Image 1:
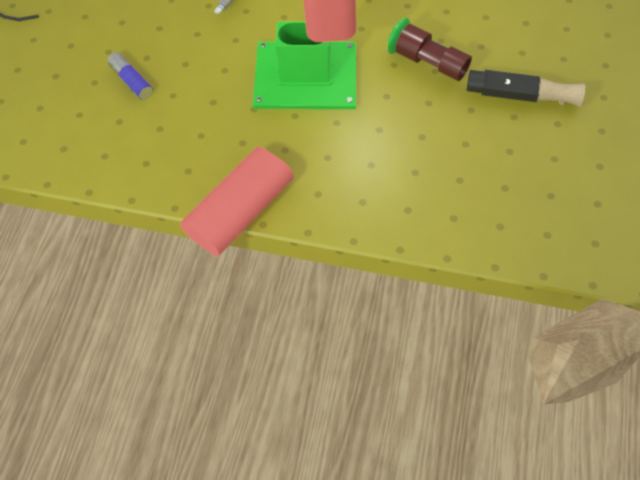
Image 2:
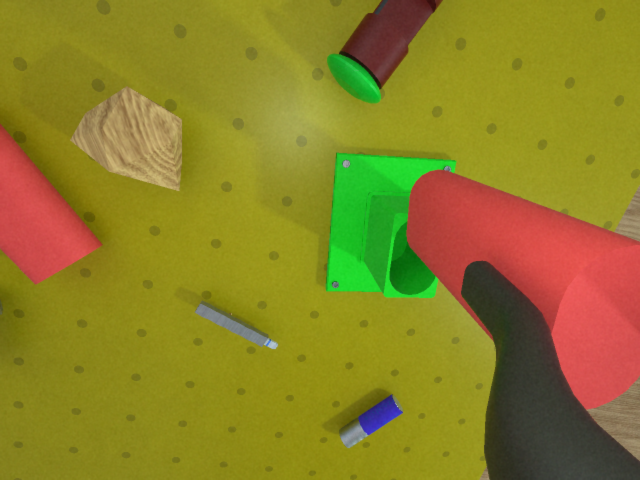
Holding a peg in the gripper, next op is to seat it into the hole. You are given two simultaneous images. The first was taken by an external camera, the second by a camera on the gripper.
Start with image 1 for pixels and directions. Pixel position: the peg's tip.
(331, 30)
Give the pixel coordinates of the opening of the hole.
(303, 33)
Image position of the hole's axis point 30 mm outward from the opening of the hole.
(301, 6)
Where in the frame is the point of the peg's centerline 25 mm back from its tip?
(330, 7)
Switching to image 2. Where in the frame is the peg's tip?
(433, 214)
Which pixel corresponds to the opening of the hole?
(415, 257)
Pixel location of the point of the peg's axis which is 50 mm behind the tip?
(498, 260)
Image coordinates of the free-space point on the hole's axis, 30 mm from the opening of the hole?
(443, 285)
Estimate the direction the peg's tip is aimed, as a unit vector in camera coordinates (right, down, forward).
[-0.08, -0.35, 0.93]
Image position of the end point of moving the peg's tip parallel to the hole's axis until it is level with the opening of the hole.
(428, 211)
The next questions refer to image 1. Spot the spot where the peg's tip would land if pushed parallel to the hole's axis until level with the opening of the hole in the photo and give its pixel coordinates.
(331, 35)
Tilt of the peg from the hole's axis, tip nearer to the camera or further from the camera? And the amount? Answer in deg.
Nearer, 1°
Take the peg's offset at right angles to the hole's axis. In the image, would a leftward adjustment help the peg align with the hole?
Yes
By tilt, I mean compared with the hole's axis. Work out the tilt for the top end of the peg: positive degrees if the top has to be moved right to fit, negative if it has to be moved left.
+2°
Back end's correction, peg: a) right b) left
a
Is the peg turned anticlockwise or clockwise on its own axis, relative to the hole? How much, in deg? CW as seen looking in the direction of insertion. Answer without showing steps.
Anticlockwise, 5°
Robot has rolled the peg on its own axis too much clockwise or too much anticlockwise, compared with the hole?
anticlockwise
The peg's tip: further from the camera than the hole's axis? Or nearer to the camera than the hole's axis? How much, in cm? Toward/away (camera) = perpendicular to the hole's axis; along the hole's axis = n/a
Nearer, 0.33 cm
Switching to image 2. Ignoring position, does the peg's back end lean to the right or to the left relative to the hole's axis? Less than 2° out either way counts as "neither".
neither
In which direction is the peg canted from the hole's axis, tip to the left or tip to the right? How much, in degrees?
Right, 1°
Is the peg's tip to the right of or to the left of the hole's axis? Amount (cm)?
Right, 0.38 cm
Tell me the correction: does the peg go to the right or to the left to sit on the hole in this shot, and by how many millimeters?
To the left, 3.8 millimeters
